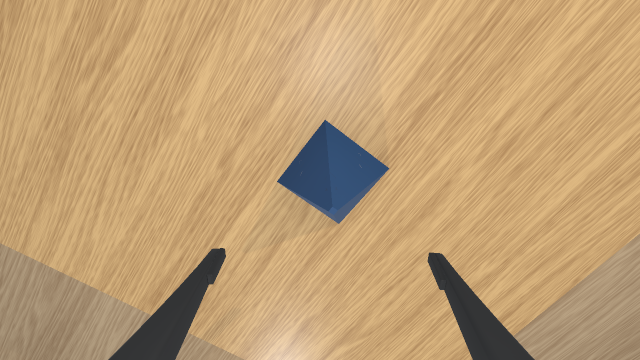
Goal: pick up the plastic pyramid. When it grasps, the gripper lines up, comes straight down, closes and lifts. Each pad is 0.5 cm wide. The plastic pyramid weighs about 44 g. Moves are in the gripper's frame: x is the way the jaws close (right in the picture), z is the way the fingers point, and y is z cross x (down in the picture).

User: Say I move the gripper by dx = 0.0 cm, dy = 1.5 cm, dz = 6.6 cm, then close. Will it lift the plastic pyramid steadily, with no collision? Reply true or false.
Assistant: false

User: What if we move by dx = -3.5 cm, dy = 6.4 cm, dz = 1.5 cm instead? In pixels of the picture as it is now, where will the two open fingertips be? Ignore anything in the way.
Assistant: [180, 334] and [339, 338]

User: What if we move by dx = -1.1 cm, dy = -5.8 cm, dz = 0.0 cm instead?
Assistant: [179, 115] and [418, 118]

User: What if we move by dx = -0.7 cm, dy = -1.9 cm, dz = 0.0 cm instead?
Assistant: [204, 213] and [416, 217]

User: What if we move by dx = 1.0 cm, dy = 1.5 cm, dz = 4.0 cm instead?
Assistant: [266, 233] and [424, 236]

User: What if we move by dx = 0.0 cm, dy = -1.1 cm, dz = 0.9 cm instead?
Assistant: [228, 218] and [425, 222]

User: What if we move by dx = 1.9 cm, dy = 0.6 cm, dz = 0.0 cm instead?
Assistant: [270, 264] and [470, 268]

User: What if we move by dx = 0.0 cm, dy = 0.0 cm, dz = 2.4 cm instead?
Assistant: [239, 222] and [414, 226]

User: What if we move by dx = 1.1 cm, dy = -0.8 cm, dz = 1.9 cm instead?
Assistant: [258, 213] and [443, 217]
